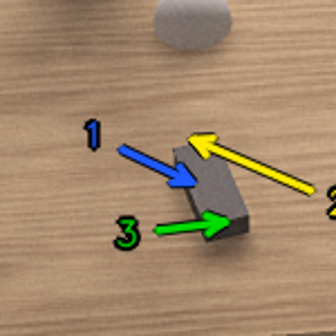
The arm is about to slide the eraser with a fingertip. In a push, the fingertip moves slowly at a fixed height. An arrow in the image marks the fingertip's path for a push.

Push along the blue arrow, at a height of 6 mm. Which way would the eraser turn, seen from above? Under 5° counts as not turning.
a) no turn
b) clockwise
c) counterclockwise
b
